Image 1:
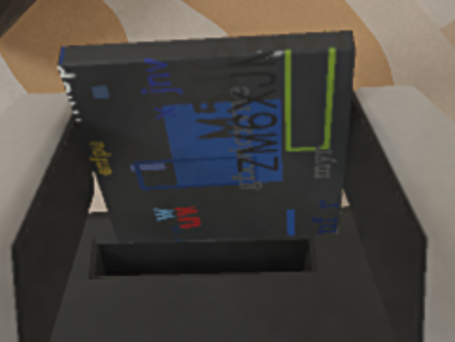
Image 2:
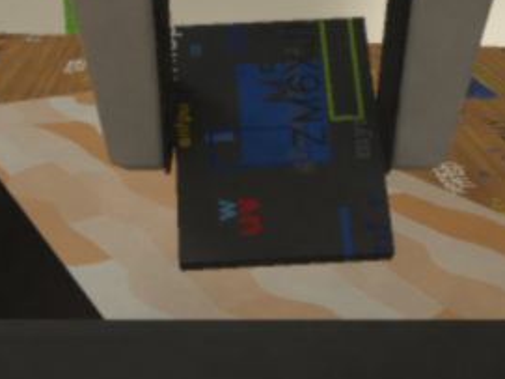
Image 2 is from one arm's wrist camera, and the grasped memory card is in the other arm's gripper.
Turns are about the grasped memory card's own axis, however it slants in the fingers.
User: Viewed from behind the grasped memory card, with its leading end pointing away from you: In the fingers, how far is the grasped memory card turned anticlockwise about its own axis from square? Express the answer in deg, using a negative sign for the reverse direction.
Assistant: 0
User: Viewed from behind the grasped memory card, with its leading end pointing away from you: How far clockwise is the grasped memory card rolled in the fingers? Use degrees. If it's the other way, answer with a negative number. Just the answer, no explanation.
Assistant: 0
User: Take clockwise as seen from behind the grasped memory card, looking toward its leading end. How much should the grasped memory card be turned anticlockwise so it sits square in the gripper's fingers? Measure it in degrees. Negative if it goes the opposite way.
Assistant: 0
